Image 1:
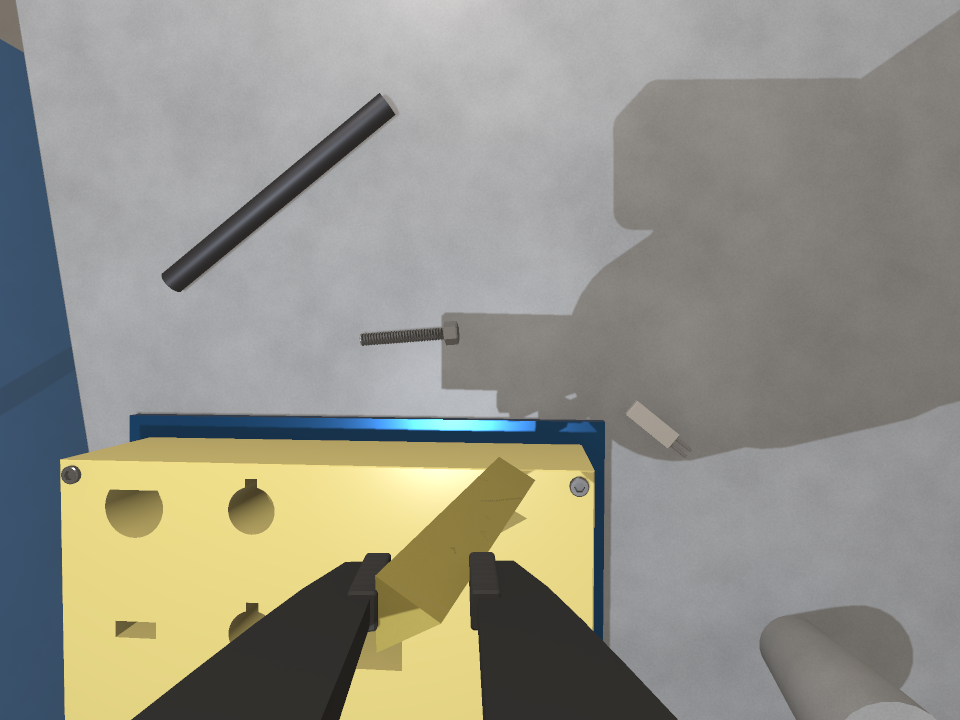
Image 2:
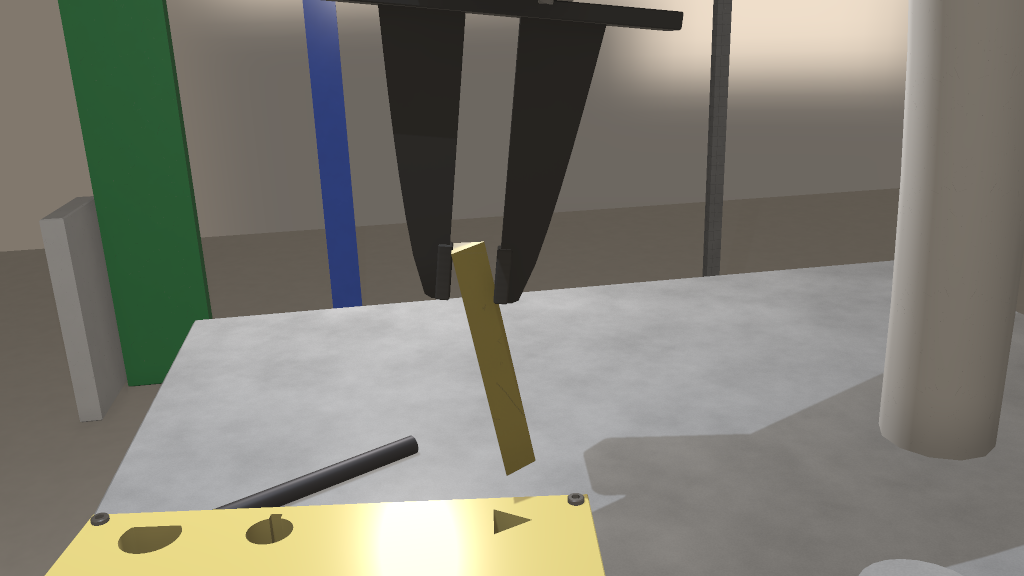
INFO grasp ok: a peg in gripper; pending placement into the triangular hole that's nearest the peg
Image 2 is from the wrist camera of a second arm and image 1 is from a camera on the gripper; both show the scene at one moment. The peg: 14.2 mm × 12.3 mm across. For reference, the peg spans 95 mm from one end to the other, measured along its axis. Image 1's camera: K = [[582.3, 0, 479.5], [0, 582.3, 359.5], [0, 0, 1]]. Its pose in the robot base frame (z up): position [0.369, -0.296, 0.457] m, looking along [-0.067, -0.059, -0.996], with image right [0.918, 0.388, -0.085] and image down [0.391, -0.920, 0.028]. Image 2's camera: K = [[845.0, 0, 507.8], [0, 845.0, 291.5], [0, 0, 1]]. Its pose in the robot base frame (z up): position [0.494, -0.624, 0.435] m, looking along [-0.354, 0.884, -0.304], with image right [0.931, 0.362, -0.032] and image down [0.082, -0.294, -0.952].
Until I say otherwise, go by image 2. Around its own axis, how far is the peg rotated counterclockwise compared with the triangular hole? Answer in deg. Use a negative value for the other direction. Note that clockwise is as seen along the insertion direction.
0
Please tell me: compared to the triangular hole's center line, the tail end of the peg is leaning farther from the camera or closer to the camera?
closer
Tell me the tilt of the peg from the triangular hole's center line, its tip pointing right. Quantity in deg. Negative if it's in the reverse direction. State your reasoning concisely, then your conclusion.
Tip at (516,464)
50 mm back along its center line: (489,355)
If it were straight, that would be at (512,350)
The difference has a component of 23.2 px left
At about 2.58 px/mm, that's 23.2 / 2.58 = 9.0 mm
Its tail end leans asin(9.0 / 50) = 10° that way, so its tip points right
Answer: 10
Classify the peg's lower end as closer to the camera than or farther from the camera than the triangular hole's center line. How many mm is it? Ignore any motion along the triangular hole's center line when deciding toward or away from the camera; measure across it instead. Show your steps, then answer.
Image 2: tip at (516,464), triangular hole at (506,520)
Image 1: tip at (511,478), triangular hole at (498,517)
Let g be the gap along the axis, d the offset away from image 2's camera, and s the offset to the right in image 2
s ≈ 4.5 mm
In image 2 it looks 21.9 mm out along the axis: 0.84 g + 0.54 d = 21.9
In image 1 it looks -13.2 mm out along the axis: 0.29 g - 0.94 d - 0.15 s = -13.2
Solving: g = 14.6 mm, d = 17.8 mm
Answer: 17.8 mm farther
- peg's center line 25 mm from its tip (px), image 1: (492,500)
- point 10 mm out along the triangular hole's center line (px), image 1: (497,526)
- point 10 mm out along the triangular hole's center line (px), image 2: (505,498)
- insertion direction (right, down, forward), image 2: [0.03, 0.95, 0.30]
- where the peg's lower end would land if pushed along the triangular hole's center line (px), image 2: (517,496)
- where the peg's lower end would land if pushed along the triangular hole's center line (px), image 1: (512,469)
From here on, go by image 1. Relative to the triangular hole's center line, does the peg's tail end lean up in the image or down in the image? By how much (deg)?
2° down
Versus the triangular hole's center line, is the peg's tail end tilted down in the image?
yes
